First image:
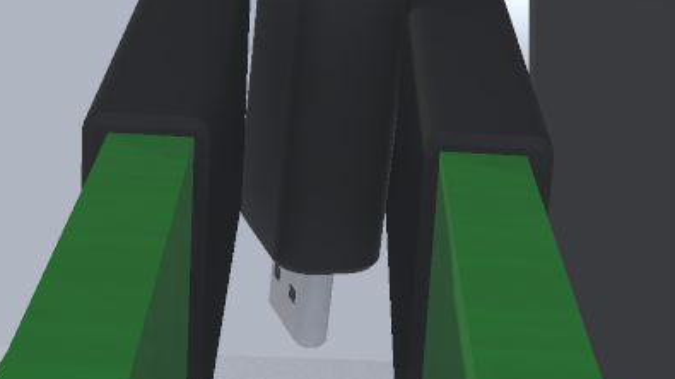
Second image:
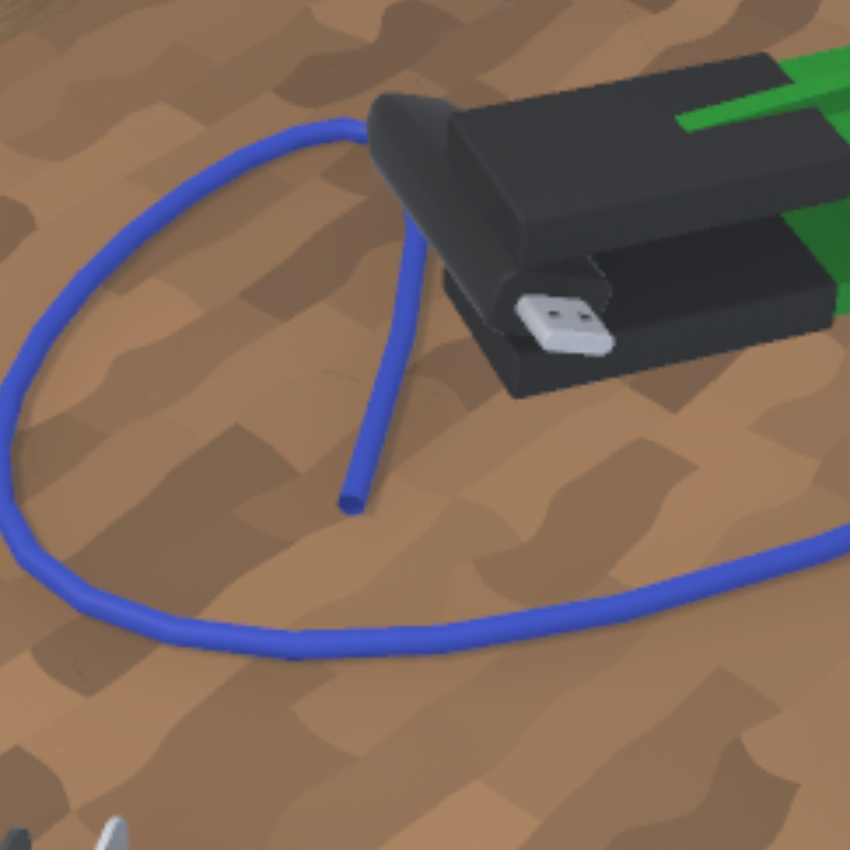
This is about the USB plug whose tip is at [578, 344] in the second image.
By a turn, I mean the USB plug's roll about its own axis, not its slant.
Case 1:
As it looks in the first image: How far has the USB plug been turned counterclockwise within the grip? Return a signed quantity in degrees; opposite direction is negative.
19.9
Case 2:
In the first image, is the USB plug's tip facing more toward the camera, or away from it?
Away
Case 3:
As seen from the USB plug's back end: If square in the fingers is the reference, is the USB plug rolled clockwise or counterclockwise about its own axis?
Counterclockwise
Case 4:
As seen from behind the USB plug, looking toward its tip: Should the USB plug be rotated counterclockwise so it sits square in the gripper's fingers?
No
